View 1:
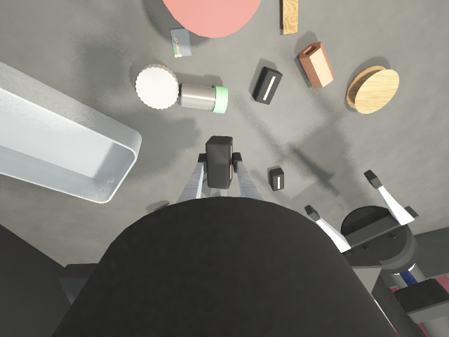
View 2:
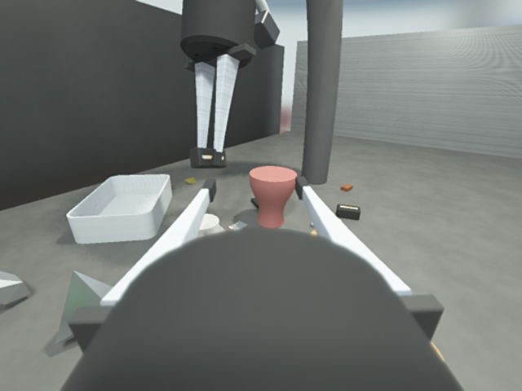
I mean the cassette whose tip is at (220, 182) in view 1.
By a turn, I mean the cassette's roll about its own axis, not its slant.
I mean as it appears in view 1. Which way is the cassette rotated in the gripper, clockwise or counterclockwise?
clockwise

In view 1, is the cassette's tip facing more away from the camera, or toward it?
away

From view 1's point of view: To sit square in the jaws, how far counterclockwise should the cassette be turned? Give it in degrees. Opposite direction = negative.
+13
